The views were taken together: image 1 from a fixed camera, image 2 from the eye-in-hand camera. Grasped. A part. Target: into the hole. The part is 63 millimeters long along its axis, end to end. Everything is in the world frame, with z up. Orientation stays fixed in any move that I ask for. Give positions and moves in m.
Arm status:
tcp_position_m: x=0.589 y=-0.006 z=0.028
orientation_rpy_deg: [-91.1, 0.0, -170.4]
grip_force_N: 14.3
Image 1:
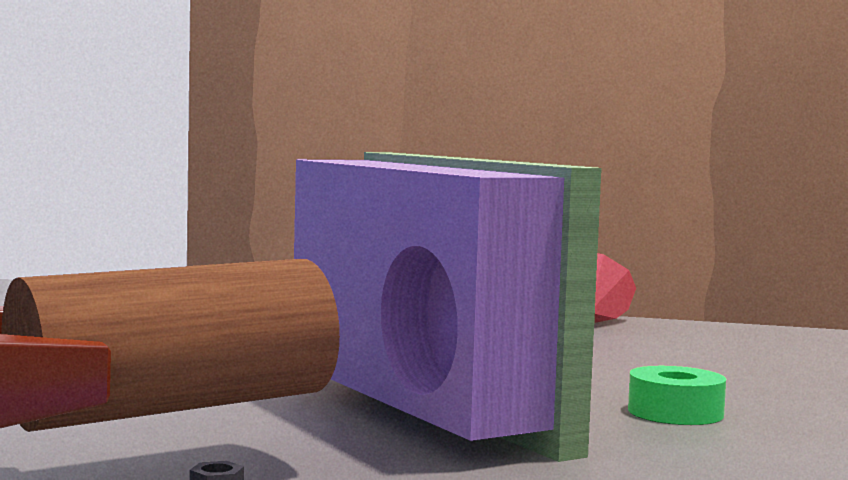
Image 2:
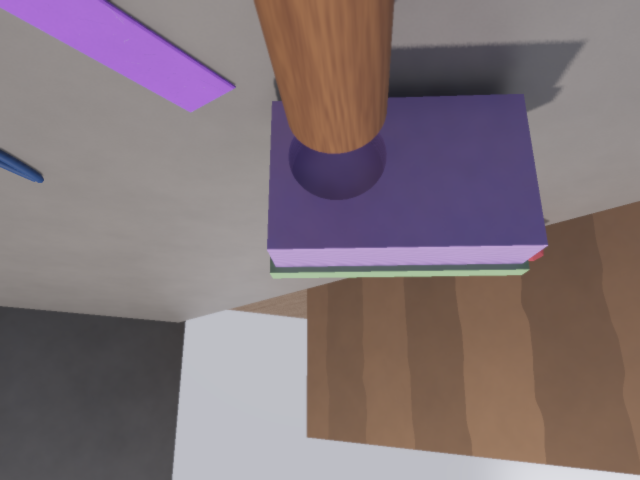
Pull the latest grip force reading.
14.3 N
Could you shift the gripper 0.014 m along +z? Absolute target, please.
x=0.589 y=-0.006 z=0.042
